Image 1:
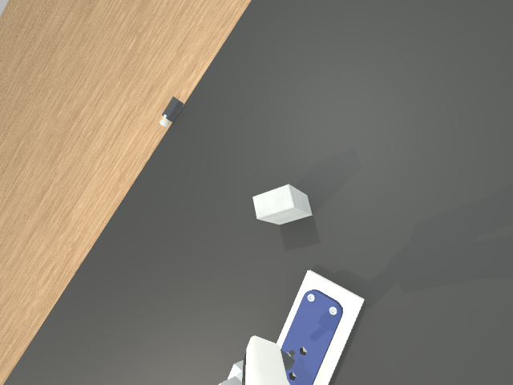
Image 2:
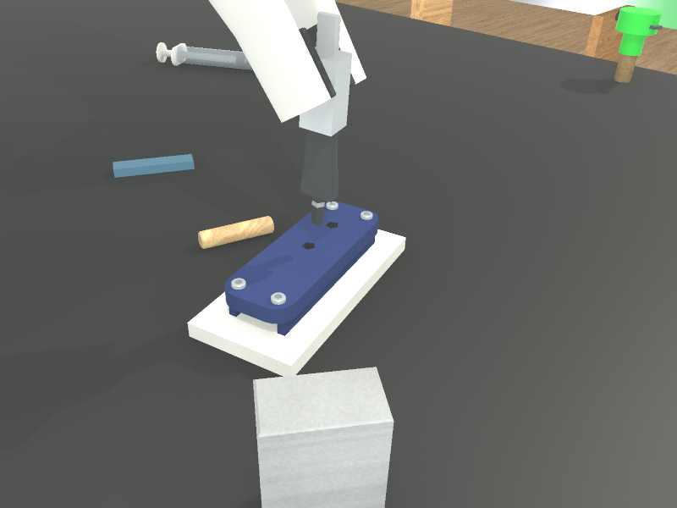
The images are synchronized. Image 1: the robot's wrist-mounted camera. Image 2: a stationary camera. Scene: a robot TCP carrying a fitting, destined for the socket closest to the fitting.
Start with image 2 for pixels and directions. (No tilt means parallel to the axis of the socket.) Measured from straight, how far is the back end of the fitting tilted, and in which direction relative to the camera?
3°, toward the camera
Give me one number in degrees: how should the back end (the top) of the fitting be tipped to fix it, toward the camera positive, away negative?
-3°
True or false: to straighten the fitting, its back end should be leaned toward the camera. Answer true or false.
false
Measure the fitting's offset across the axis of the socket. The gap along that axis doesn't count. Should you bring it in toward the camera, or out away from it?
Out away from it
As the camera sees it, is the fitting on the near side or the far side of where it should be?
the near side
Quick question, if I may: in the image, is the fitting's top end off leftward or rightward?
It is off 2° rightward.
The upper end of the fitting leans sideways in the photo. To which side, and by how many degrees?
Right, 2°
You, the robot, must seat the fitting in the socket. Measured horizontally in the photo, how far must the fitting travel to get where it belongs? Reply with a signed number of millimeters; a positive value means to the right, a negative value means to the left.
-3.1 mm
